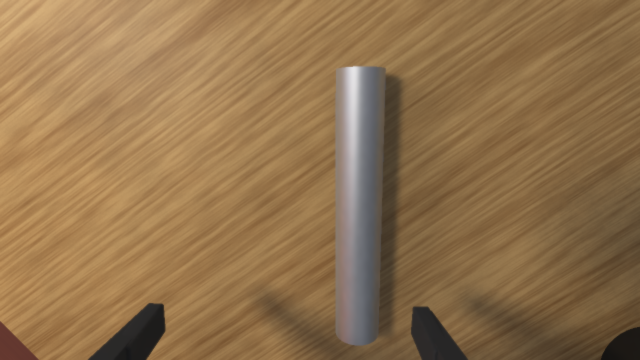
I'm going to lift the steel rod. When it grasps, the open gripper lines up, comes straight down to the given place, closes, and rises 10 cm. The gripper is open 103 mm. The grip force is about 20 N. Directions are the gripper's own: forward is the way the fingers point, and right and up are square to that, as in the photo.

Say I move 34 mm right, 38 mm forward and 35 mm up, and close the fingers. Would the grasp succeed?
No

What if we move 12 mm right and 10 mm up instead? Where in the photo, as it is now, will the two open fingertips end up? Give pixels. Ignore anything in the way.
[193, 296] and [442, 299]
